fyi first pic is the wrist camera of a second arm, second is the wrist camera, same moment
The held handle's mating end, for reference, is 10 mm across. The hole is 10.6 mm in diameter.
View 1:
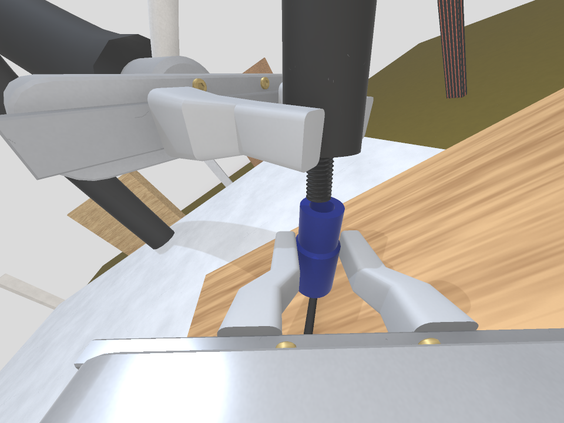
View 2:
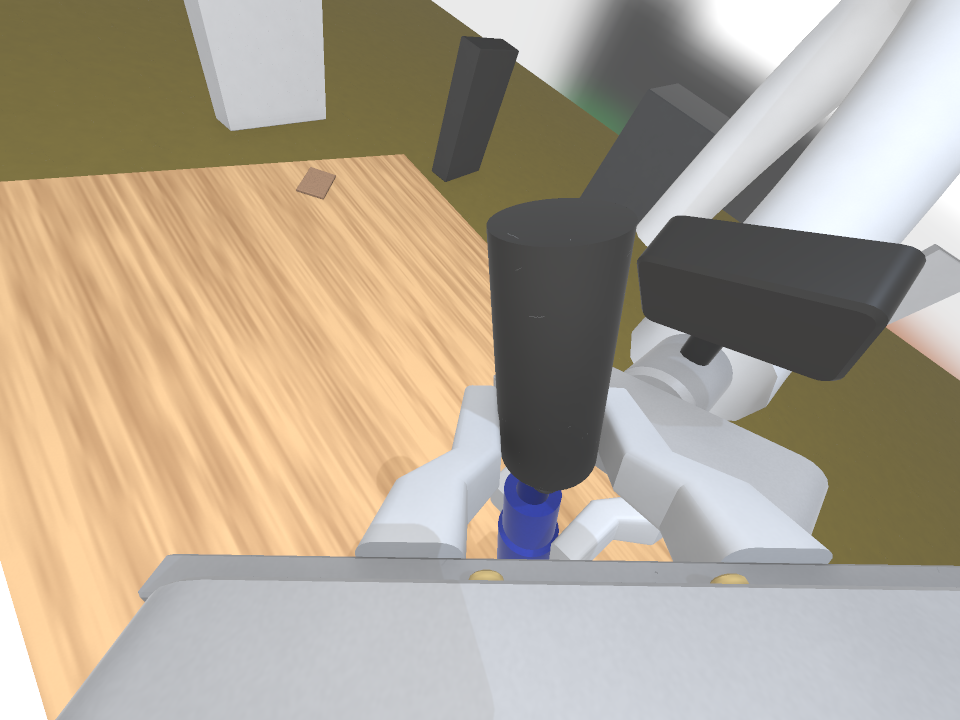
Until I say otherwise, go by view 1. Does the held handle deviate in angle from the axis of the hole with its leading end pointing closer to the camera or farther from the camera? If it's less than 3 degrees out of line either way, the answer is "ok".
Closer

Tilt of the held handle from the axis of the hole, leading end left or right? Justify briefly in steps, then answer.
Leading end at (318, 198)
50 mm back along its center line: (326, 34)
If it were straight, that would be at (337, 26)
The difference has a component of 11.2 px left
At about 3.82 px/mm, that's 11.2 / 3.82 = 2.9 mm
Its back end leans asin(2.9 / 50) = 3° that way, so its leading end points right
=> Right

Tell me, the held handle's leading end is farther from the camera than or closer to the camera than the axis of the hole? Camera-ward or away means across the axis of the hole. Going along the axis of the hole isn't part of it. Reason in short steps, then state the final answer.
View 1: leading end at (318, 198), hole at (321, 205)
View 2: leading end at (545, 479), hole at (532, 489)
Let g be the gap along the axis, d the offset away from view 1's camera, and s the offset to the right in view 1
s ≈ -1.7 mm
In view 1 it looks 2.8 mm out along the axis: 0.85 g + 0.52 d + 0.01 s = 2.8
In view 2 it looks 3.7 mm out along the axis: 0.58 g - 0.53 d + 0.62 s = 3.7
Solving: g = 5.3 mm, d = -3.2 mm
=> Closer

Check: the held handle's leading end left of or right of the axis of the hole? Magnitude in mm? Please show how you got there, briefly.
Leading end at (318, 198), hole at (321, 205)
Gap along the axis ≈ 5.3 mm
Pushed straight in, it lands at (317, 209)
Its miss has a component of 4.2 px left
Scale that way ≈ 2.46 px/mm
Offset = 4.2 / 2.46 = 1.7 mm
=> 1.7 mm left
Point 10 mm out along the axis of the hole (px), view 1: (324, 184)
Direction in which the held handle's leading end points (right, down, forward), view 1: [0.03, 0.91, 0.42]
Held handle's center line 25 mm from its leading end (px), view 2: (548, 430)
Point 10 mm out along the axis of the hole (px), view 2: (535, 469)
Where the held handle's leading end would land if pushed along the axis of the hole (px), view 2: (543, 489)
